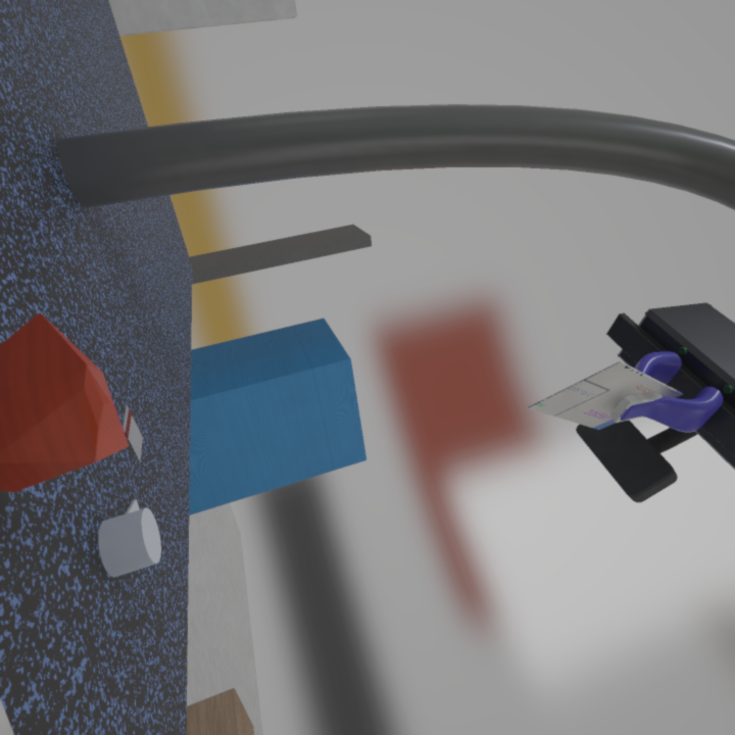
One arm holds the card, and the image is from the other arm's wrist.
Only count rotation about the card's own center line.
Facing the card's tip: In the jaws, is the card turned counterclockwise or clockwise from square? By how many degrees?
17° clockwise
